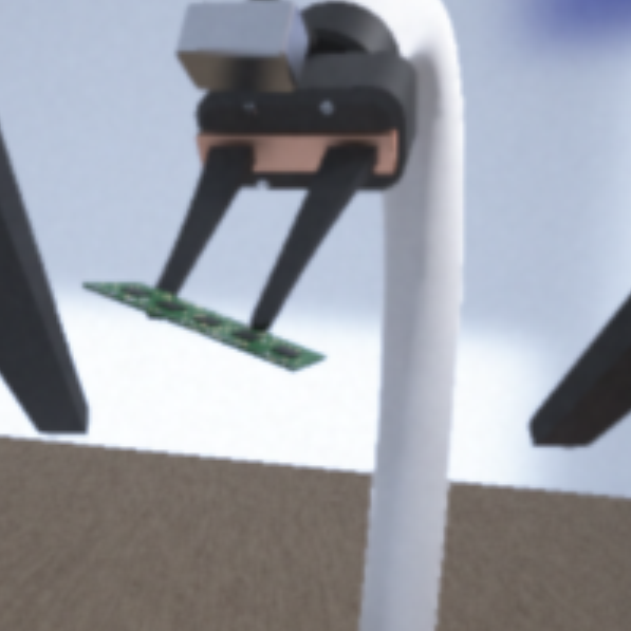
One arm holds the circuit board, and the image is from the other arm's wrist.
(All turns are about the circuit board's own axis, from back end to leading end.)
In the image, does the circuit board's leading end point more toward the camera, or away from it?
Toward
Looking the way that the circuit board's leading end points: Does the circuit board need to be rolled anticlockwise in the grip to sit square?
No
